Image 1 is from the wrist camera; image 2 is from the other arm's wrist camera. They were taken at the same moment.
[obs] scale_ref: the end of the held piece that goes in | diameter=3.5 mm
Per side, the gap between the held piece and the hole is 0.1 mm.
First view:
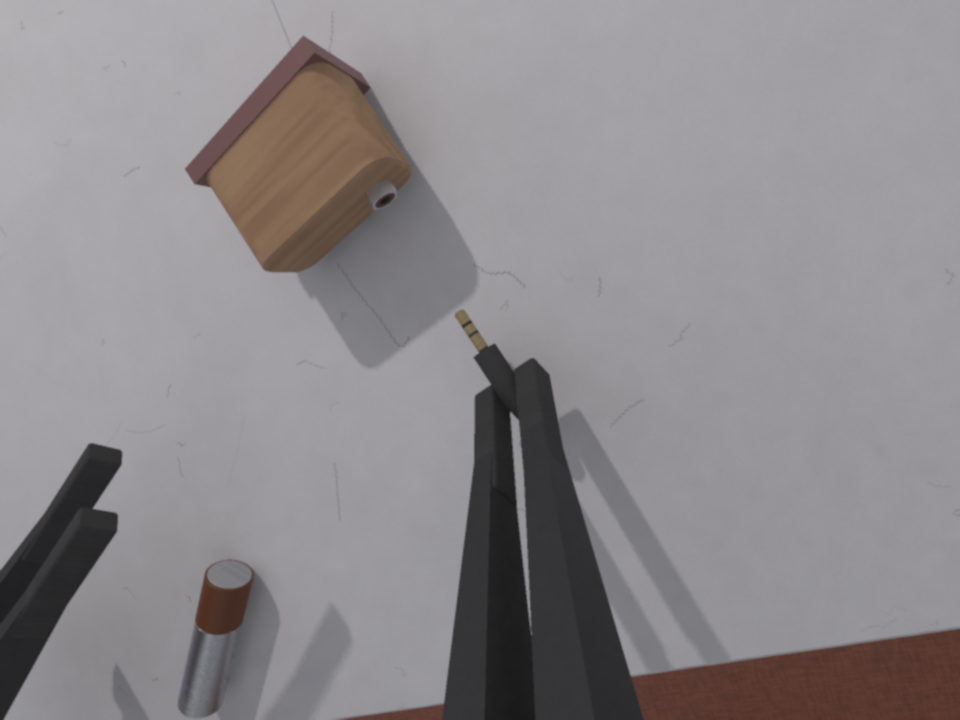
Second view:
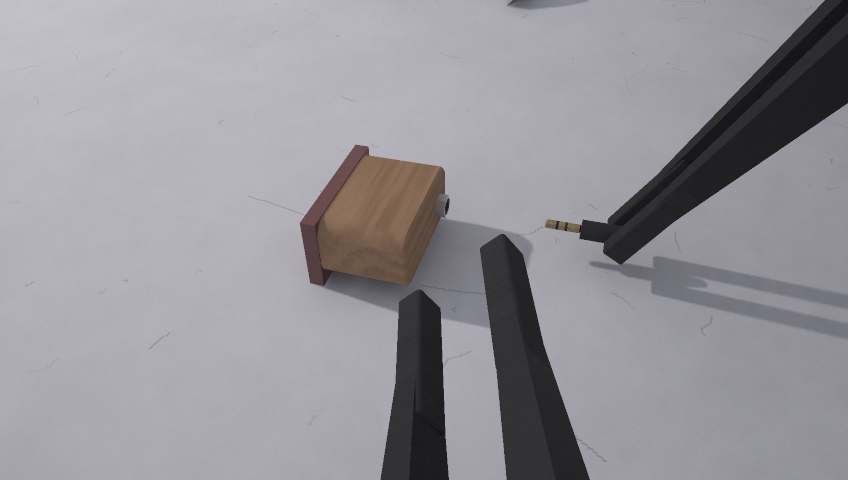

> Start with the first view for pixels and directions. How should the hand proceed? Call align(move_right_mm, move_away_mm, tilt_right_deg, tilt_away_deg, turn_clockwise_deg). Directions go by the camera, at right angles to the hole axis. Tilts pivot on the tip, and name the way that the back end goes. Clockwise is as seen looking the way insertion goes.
align(0.0, 0.0, 0, 0, 0)
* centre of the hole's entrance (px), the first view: (385, 200)
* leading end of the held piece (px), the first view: (458, 311)
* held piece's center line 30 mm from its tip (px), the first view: (513, 395)
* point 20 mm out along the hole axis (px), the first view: (420, 254)
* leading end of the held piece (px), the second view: (545, 223)
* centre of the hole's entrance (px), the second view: (447, 206)
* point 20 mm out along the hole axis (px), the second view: (494, 214)
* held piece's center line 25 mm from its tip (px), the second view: (609, 233)
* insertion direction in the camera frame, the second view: [-0.96, -0.18, 0.23]
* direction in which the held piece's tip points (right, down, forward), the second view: [-0.96, -0.18, 0.24]
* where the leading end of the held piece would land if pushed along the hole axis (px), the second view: (447, 206)
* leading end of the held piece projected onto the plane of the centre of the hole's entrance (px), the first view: (385, 200)

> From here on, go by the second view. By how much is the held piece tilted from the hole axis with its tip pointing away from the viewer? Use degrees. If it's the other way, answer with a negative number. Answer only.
0
